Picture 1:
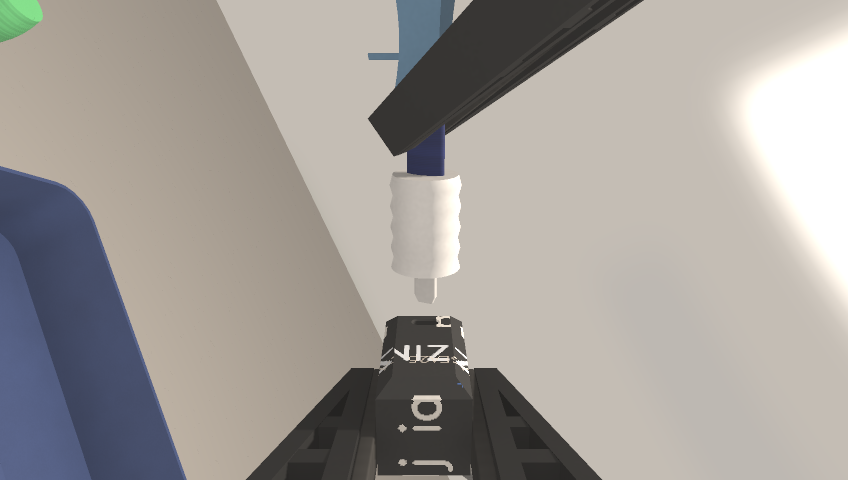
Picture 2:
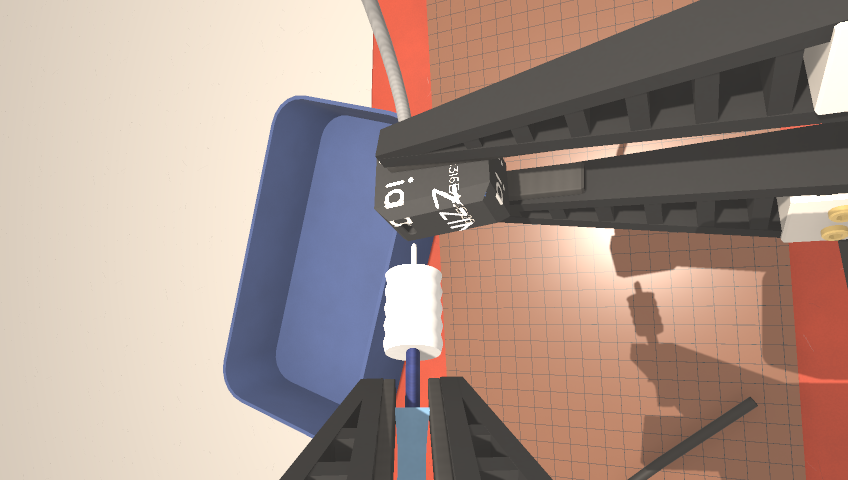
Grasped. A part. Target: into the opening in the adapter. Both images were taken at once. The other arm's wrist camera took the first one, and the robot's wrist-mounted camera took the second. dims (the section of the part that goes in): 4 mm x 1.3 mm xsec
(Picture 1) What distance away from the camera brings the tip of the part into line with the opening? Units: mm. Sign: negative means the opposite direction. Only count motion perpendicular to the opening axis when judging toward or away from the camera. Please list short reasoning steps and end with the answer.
Picture 1: tip at (425, 301), opening at (425, 321)
Picture 2: tip at (414, 246), opening at (408, 228)
Let g be the gap along the axis, d the offset away from picture 1's camera, and s the offset to the right in picture 1
s ≈ 0.0 mm
In picture 1 it looks 3.5 mm out along the axis: 0.89 g + 0.45 d = 3.5
In picture 2 it looks 1.1 mm across the axis (right is positive): -0.9 d - 0.43 s = 1.1
Solving: g = 4.6 mm, d = -1.2 mm
Answer: 1.2
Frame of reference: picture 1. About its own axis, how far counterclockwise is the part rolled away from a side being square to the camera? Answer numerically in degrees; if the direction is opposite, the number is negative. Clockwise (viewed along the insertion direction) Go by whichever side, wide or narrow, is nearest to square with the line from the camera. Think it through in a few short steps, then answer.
Across its tip, its midline runs from (418, 300) to (432, 303)
Square to the camera, that would run from (417, 301) to (433, 301)
So it's rolled about 24° clockwise
Answer: -24
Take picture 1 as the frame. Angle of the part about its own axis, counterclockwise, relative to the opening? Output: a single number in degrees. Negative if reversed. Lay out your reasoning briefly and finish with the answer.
Across its tip, its midline runs from (418, 300) to (432, 303)
Matched to the opening, that would run from (417, 301) to (433, 301)
So it's rolled about 25° clockwise
Answer: -25
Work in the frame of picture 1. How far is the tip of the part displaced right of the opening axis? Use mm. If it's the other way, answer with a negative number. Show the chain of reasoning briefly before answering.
Tip at (425, 301), opening at (425, 321)
Gap along the axis ≈ 4.5 mm
Pushed straight in, it lands at (425, 325)
Its miss has a component of 0.1 px left
Scale that way ≈ 5.59 px/mm
Offset = 0.1 / 5.59 = 0.0 mm
Answer: 0.0
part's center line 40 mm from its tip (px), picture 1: (425, 62)
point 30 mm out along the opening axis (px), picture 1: (425, 155)
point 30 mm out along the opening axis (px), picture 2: (406, 367)
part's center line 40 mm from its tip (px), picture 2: (412, 448)
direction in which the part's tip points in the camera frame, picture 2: [0.00, -0.88, 0.47]
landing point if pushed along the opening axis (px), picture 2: (414, 227)
